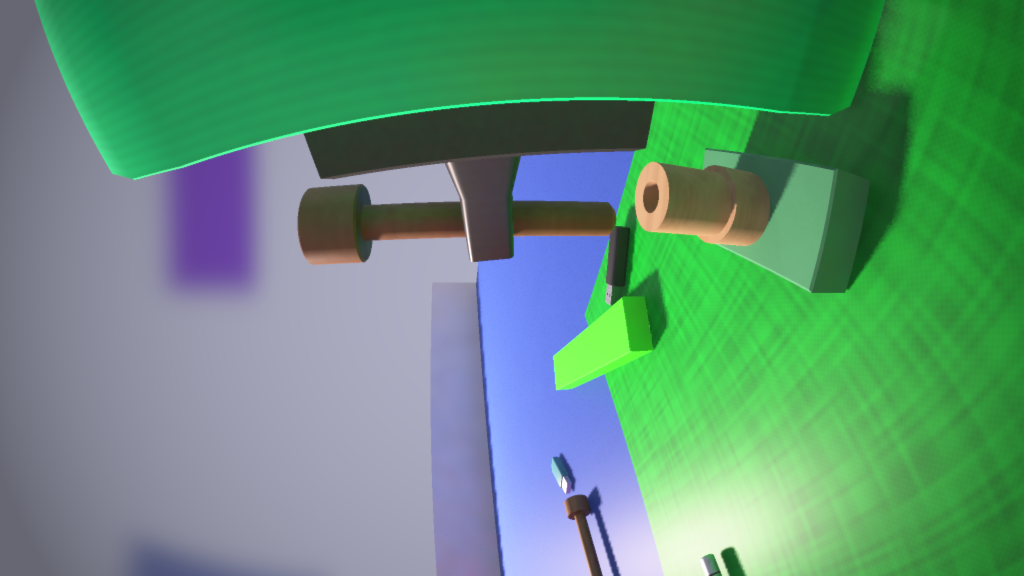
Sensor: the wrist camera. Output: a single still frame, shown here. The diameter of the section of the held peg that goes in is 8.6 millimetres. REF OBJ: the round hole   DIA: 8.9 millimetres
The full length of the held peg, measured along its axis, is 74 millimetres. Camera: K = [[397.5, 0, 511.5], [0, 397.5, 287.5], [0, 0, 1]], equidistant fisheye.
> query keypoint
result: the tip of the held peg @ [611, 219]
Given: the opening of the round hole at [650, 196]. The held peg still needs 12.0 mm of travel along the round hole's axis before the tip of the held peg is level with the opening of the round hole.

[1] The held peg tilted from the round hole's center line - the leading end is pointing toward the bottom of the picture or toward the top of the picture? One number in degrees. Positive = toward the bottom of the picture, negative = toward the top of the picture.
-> -2.5

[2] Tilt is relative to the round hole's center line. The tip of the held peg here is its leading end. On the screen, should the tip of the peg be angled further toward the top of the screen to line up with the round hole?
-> No

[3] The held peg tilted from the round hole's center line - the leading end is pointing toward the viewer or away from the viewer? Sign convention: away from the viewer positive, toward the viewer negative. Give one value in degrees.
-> -1.6

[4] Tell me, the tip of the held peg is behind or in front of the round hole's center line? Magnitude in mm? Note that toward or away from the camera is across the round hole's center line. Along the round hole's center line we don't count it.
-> In front, 2 mm

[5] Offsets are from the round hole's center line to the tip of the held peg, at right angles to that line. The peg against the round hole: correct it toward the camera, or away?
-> away
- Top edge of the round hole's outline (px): [651, 180]
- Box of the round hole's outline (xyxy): [643, 180, 659, 213]
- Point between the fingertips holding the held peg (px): [489, 231]
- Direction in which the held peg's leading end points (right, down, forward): [0.99, -0.03, 0.13]
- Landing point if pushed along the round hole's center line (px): [653, 222]
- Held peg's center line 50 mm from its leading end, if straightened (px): [407, 212]
